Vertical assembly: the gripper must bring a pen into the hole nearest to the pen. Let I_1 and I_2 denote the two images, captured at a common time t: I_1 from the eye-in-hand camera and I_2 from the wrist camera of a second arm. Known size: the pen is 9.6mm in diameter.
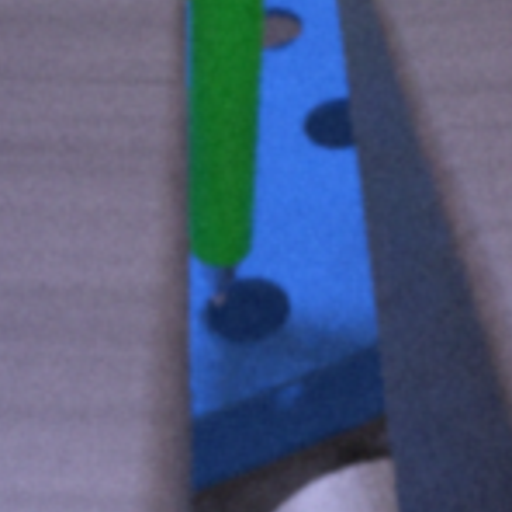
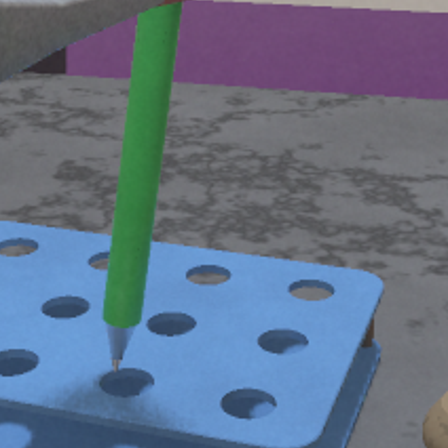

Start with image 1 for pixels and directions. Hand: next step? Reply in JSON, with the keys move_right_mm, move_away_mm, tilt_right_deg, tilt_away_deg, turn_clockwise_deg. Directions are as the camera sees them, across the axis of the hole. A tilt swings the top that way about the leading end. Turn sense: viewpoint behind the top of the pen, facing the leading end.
{"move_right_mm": 4.3, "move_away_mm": -1.0, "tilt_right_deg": -8, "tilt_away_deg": -1, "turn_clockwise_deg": 0}
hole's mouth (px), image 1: [248, 309]
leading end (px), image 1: [218, 303]
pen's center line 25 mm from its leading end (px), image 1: [222, 197]
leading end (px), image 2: [115, 369]
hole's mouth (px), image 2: [126, 382]
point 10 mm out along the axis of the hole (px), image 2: [126, 345]
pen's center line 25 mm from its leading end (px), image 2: [126, 280]
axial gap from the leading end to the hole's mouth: 1.5 mm
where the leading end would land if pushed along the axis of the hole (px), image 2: [115, 375]
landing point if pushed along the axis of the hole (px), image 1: [219, 309]
